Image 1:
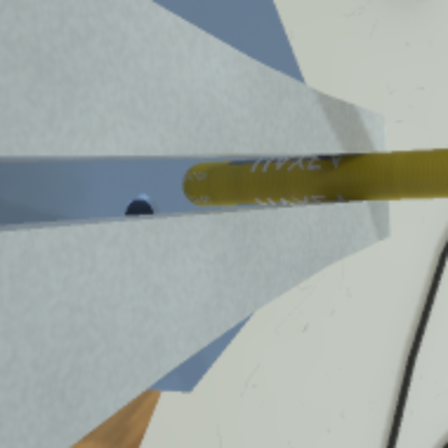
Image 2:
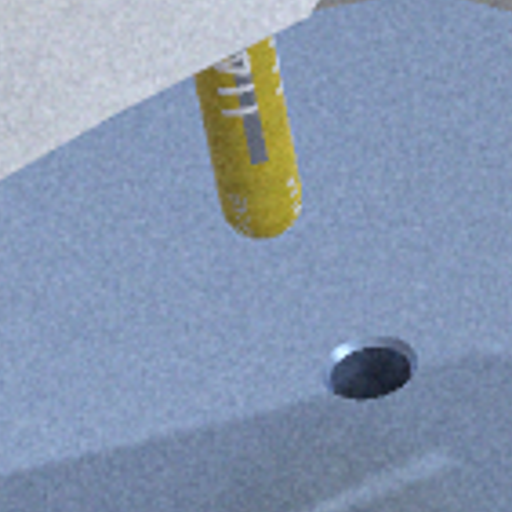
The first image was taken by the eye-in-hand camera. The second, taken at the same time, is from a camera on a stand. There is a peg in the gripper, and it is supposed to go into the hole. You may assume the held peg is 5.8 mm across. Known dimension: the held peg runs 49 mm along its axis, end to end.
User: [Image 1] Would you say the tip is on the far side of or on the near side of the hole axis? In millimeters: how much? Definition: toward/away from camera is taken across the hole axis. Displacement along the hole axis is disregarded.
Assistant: 4 mm to the near side

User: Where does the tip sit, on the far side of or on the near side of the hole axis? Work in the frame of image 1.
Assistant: near side

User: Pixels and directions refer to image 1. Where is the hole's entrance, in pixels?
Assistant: (142, 220)

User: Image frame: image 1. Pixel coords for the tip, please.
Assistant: (187, 185)

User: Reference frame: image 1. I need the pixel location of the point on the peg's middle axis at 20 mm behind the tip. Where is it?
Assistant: (315, 179)

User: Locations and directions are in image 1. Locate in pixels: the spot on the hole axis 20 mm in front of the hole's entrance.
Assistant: (260, 217)

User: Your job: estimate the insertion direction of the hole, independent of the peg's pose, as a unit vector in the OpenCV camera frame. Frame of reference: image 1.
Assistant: [-0.89, 0.05, 0.46]

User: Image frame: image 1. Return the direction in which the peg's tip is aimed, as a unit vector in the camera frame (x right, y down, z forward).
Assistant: [-0.89, 0.05, 0.46]

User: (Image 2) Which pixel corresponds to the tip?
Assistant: (267, 230)

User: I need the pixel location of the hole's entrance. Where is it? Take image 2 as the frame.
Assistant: (369, 367)

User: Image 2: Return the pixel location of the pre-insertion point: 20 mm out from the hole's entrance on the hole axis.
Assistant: (330, 148)

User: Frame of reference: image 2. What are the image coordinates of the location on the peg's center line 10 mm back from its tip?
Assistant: (245, 117)

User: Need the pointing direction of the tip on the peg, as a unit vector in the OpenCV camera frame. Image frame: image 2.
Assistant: [0.04, 0.82, 0.57]

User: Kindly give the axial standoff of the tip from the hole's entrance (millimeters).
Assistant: 12

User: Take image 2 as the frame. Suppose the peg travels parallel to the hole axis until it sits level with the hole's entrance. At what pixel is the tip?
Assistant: (292, 355)

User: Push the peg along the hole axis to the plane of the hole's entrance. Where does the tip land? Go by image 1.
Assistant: (119, 188)
